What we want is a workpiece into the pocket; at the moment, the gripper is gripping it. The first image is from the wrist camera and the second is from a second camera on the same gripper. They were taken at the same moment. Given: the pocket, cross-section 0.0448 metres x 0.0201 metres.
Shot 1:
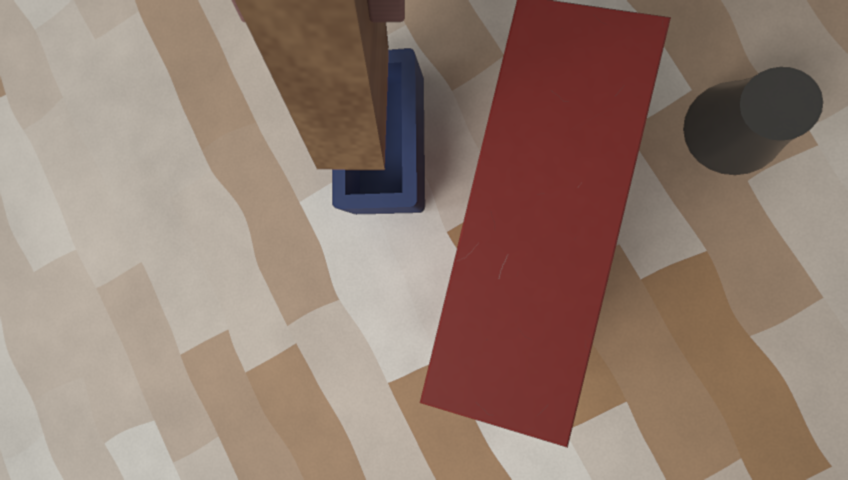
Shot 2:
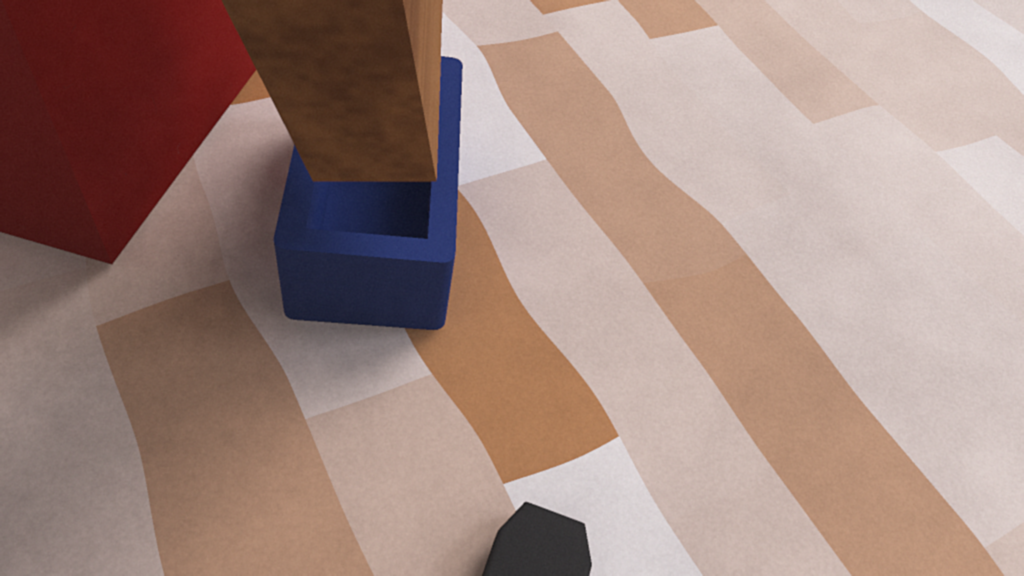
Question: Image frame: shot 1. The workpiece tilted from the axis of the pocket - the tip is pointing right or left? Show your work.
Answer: Tip at (355, 106)
30 mm back along its center line: (335, 25)
If it were straight, that would be at (315, 60)
The difference has a component of 17.6 px right
At about 4.12 px/mm, that's 17.6 / 4.12 = 4.3 mm
Its rear end leans asin(4.3 / 30) = 8° that way, so its tip points left
Answer: Left
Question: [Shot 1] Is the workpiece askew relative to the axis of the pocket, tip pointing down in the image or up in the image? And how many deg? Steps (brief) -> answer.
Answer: Tip at (355, 106)
30 mm back along its center line: (335, 25)
If it were straight, that would be at (315, 60)
The difference has a component of 37.1 px up in the image
At about 4.22 px/mm, that's 37.1 / 4.22 = 8.8 mm
Its rear end leans asin(8.8 / 30) = 17° that way, so its tip points down in the image
Answer: Down, 17°
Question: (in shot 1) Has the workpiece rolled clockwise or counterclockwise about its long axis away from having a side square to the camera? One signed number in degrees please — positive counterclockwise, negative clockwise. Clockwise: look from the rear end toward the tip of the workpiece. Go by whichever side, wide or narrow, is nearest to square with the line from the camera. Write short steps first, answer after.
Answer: Across its tip, its midline runs from (326, 106) to (384, 106)
Square to the camera, that would run from (327, 112) to (383, 100)
So it's rolled about 14° clockwise
Answer: -14
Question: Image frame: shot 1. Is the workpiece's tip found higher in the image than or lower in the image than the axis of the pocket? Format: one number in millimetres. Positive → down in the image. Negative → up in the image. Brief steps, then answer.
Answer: Tip at (355, 106), pocket at (373, 128)
Gap along the axis ≈ 18.2 mm
Pushed straight in, it lands at (371, 124)
Its miss has a component of 3.9 px up in the image
Scale that way ≈ 2.89 px/mm
Offset = 3.9 / 2.89 = 1.3 mm
Answer: -1.3
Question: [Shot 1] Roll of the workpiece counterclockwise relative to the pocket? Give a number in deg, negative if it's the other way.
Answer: 1
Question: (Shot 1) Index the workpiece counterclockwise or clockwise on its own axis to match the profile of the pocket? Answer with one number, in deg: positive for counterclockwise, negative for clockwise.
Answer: -1
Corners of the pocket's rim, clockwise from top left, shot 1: (344, 66), (401, 62), (402, 192), (345, 194)
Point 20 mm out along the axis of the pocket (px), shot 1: (355, 108)
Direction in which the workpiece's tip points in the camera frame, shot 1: [0.00, 0.33, 0.94]
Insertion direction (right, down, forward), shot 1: [0.15, 0.04, 0.99]
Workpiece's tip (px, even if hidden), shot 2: (383, 64)
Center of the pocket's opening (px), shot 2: (379, 141)
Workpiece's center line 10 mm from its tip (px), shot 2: (373, 24)
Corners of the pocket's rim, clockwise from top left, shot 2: (338, 58), (439, 70), (427, 239), (305, 228)
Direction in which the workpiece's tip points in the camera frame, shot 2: [0.00, 0.33, 0.94]
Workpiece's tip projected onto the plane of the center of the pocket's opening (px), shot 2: (381, 146)
